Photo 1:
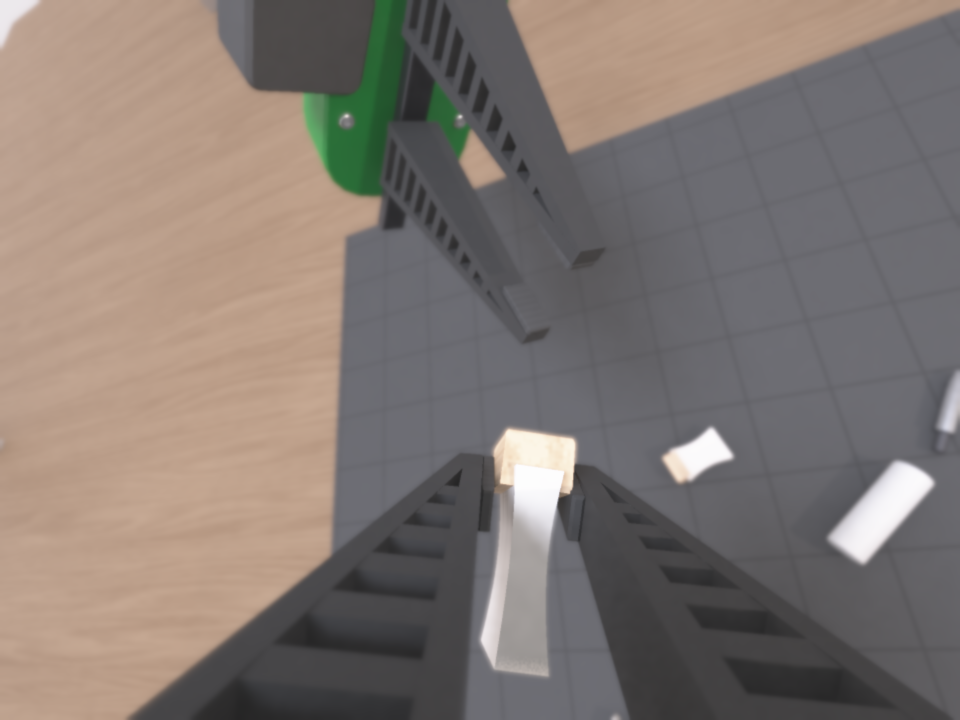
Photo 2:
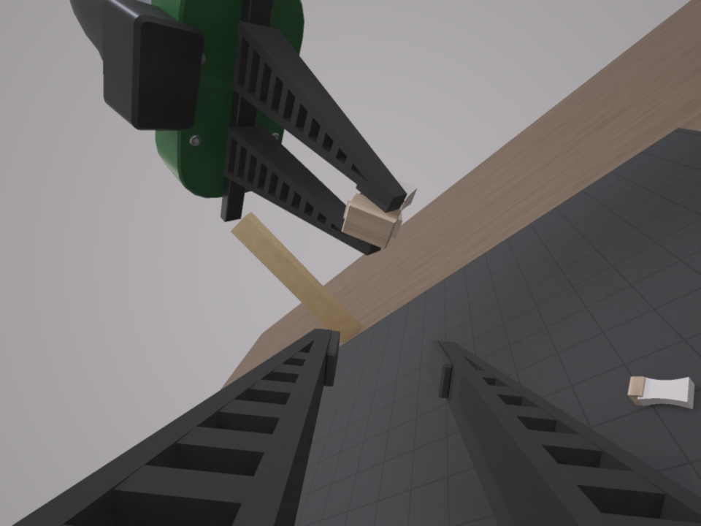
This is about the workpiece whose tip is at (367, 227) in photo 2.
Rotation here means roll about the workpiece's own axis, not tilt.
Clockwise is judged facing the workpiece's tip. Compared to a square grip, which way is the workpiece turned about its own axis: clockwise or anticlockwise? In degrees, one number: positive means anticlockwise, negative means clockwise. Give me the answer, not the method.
4
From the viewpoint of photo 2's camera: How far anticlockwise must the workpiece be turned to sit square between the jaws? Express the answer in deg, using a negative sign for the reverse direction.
-4
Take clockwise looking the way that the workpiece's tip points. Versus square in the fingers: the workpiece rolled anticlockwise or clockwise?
Clockwise
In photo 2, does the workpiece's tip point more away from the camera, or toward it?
Toward
